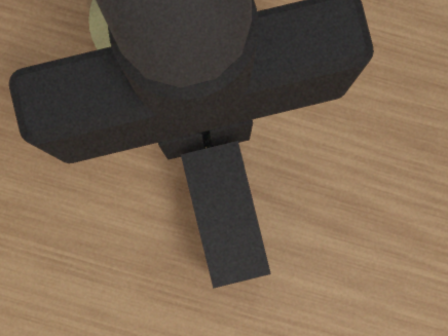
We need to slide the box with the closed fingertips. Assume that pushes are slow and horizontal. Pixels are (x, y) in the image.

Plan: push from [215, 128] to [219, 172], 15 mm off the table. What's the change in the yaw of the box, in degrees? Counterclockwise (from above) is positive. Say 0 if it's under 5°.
0
